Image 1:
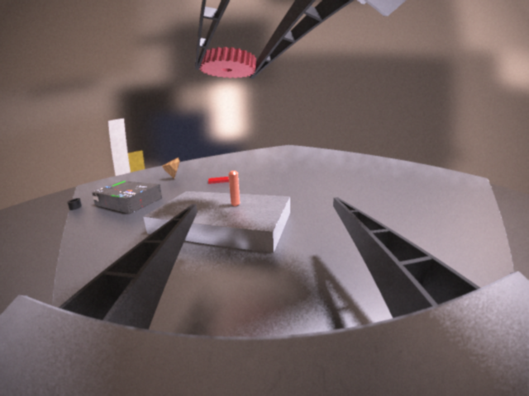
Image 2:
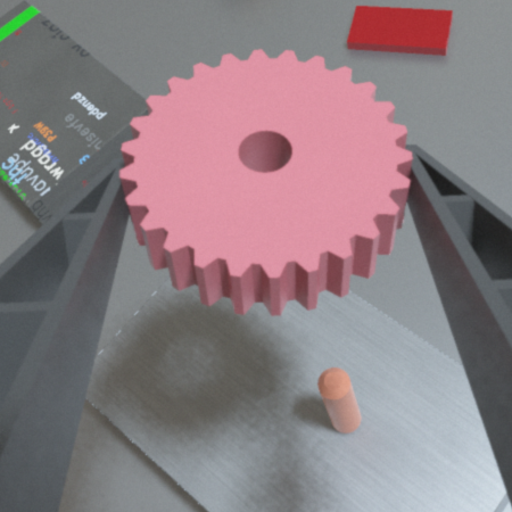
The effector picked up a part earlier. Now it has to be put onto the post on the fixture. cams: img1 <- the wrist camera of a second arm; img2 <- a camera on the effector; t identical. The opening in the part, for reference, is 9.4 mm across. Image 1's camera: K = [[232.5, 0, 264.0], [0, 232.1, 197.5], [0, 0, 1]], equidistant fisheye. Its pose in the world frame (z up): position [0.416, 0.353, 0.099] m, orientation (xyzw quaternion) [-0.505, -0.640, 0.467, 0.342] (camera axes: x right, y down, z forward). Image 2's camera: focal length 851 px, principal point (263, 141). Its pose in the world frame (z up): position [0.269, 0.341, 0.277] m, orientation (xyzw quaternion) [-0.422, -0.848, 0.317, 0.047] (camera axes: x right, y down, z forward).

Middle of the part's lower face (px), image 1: (227, 69)
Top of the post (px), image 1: (232, 171)
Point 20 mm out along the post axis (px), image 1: (231, 150)
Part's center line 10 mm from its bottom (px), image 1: (228, 60)
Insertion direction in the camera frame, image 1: [0.03, 0.94, 0.33]
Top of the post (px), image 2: (333, 380)
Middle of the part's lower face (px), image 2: (267, 193)
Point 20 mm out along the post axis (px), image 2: (323, 352)
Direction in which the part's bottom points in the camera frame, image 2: [0.03, 0.64, 0.77]
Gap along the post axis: 94 mm
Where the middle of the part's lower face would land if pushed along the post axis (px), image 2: (331, 376)
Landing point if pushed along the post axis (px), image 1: (232, 171)

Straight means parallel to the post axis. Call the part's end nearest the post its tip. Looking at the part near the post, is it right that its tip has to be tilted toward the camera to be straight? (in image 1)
No

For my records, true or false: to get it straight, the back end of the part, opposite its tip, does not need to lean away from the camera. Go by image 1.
True

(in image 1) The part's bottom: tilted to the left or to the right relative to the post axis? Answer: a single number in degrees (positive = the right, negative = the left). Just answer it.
-7

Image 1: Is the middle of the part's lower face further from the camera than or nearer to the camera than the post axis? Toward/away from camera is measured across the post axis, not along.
Further

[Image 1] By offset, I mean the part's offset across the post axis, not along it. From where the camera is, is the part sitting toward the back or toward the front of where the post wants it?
back

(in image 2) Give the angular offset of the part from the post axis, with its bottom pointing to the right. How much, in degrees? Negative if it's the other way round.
-10
